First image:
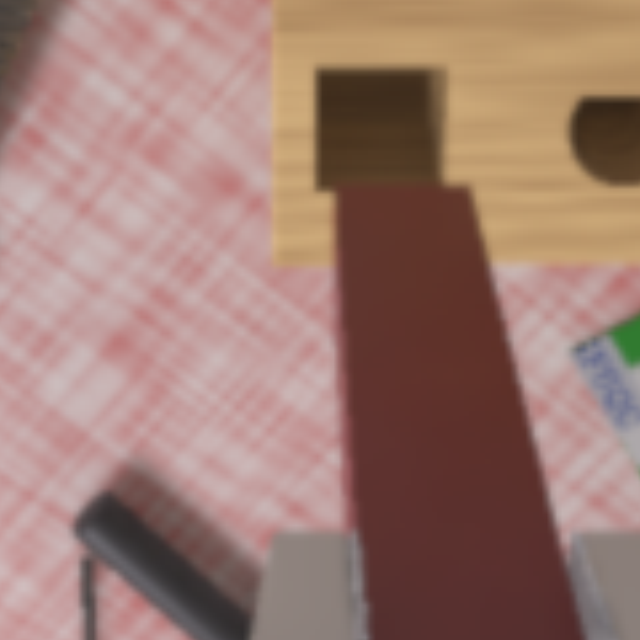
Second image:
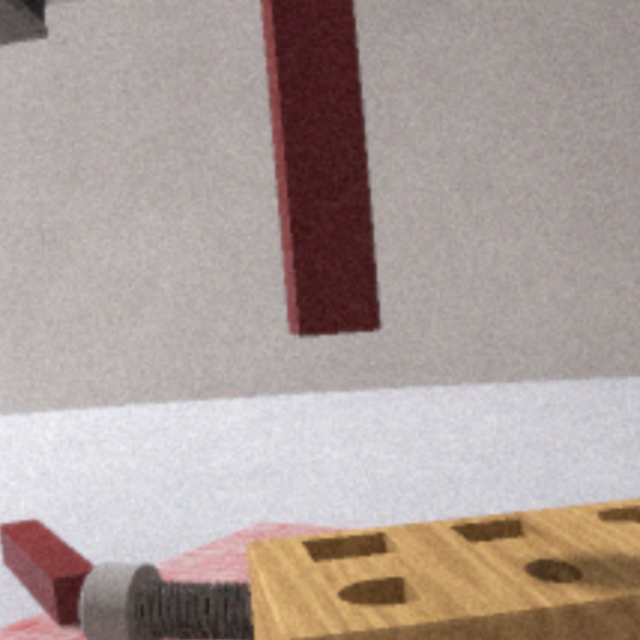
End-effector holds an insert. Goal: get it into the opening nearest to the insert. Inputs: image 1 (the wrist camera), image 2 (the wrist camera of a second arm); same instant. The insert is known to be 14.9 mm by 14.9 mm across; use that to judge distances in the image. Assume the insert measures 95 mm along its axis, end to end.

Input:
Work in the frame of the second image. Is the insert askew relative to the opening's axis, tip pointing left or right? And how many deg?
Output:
0°
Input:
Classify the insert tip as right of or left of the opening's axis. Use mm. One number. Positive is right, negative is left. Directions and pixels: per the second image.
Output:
0
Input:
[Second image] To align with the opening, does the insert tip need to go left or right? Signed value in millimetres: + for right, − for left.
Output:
0
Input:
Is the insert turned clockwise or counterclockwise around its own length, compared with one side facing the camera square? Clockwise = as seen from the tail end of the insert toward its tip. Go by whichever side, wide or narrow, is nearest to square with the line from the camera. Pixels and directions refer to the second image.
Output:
Counterclockwise
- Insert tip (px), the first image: [400, 247]
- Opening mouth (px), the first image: [380, 130]
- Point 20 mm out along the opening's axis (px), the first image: [387, 181]
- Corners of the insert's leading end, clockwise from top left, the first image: [333, 183], [470, 183], [466, 309], [332, 309]
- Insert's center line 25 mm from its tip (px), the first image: [413, 338]
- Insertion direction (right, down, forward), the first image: [0.00, -0.37, 0.93]
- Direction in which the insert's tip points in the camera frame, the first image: [0.00, -0.37, 0.93]
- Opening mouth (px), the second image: [350, 546]
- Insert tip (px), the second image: [333, 332]
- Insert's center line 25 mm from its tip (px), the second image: [322, 198]
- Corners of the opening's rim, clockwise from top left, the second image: [300, 541], [384, 532], [403, 551], [313, 562]
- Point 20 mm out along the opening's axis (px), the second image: [343, 443]
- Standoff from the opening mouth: 41 mm
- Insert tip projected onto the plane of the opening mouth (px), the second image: [349, 547]
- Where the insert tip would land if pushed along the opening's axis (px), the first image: [383, 133]
